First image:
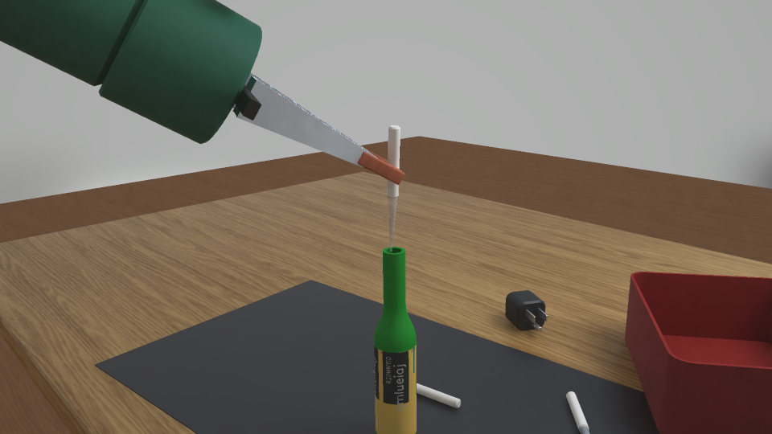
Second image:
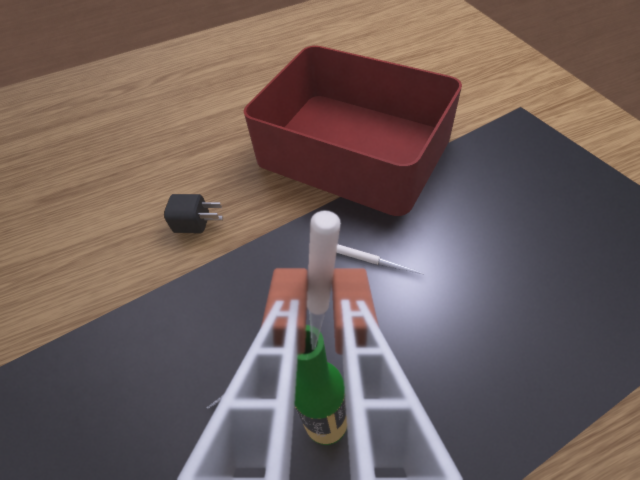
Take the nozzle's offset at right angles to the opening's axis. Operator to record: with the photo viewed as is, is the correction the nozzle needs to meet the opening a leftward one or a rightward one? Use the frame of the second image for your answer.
Leftward
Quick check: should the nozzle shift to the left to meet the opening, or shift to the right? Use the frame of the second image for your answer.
It should shift to the left.
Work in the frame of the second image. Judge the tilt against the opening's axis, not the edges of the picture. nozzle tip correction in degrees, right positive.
7
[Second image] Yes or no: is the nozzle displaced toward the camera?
Yes
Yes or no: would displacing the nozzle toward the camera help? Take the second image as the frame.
No
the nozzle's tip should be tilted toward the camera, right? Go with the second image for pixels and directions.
yes
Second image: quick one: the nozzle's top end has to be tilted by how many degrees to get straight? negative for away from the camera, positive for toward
-2°
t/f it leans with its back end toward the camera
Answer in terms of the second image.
true
